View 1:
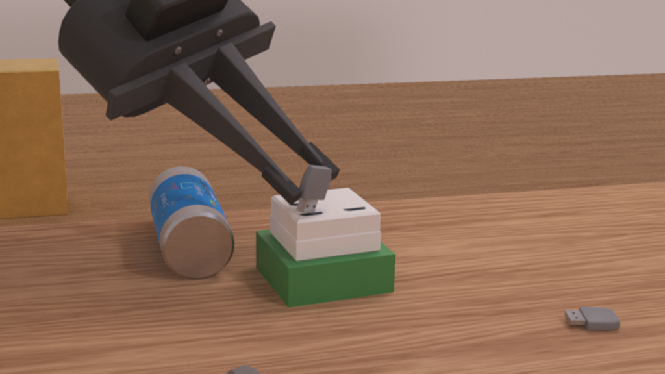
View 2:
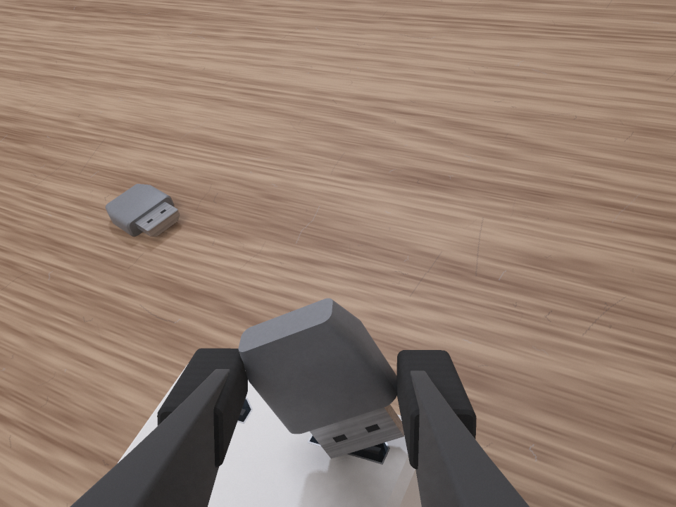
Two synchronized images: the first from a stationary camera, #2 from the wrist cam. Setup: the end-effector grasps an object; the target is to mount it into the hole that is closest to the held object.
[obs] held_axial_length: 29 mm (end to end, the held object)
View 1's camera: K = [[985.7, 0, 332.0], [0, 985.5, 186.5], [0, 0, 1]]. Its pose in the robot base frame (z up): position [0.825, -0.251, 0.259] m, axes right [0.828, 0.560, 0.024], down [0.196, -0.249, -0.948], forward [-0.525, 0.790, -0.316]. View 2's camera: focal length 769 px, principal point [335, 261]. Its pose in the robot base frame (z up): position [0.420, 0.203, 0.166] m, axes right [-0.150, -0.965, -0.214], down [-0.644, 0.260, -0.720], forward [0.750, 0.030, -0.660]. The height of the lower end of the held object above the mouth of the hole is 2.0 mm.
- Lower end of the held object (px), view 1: [306, 211]
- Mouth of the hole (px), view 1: [311, 214]
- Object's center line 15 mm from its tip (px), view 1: [313, 188]
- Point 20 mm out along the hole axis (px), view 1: [312, 182]
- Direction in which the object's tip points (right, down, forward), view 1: [-0.30, 0.94, 0.19]
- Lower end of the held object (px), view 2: [367, 438]
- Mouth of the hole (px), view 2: [350, 440]
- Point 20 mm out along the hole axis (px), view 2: [325, 370]
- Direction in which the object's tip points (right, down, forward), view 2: [0.47, 0.73, 0.50]
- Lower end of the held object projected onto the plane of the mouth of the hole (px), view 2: [370, 445]
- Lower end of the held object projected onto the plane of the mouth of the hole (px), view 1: [306, 214]
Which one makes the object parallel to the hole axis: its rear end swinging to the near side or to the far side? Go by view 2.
Near side
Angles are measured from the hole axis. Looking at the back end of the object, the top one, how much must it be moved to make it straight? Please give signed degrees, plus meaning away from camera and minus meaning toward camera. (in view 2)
-11°
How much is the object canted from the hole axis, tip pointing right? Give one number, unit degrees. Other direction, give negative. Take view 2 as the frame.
13
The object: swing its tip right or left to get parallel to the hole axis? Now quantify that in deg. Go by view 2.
13° left
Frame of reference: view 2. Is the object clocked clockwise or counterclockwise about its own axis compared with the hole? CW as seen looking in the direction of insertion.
Counterclockwise
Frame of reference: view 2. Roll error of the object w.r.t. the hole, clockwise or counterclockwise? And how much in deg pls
25° counterclockwise
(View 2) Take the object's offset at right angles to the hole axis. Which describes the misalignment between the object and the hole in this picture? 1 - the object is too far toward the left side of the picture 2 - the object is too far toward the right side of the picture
2
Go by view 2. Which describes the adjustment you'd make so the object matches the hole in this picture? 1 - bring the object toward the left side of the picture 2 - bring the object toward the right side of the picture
1
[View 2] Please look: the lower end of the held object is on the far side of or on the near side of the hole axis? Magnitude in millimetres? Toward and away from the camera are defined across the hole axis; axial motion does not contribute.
2 mm to the near side
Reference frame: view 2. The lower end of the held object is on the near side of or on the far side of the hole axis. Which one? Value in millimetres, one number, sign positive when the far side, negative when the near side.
-2
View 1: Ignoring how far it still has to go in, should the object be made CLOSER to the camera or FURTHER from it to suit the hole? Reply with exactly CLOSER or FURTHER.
FURTHER
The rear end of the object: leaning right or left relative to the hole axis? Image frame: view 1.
Right
